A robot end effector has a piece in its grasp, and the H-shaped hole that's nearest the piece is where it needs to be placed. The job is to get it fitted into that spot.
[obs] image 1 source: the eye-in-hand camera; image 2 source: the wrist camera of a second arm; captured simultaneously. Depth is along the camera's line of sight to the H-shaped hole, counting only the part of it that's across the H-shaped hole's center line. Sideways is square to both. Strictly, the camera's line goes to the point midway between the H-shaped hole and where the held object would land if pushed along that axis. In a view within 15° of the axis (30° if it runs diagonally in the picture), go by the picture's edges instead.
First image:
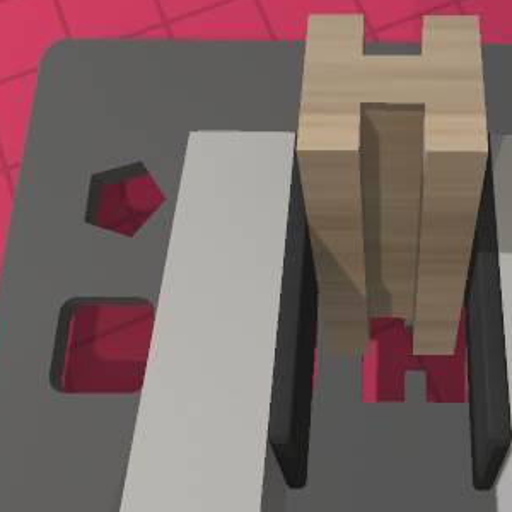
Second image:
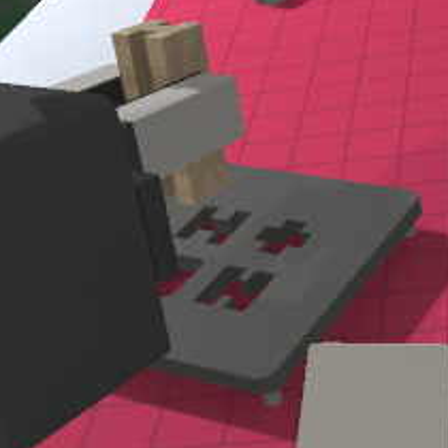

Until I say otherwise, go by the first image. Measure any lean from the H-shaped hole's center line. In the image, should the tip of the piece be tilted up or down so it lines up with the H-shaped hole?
up

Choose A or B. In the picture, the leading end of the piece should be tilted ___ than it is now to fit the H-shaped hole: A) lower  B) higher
B

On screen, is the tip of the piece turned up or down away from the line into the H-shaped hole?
down

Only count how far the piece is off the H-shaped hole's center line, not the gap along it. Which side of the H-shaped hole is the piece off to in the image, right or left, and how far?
Left, 5 mm

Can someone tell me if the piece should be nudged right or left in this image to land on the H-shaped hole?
It should be nudged right.

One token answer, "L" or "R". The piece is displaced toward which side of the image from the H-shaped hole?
L
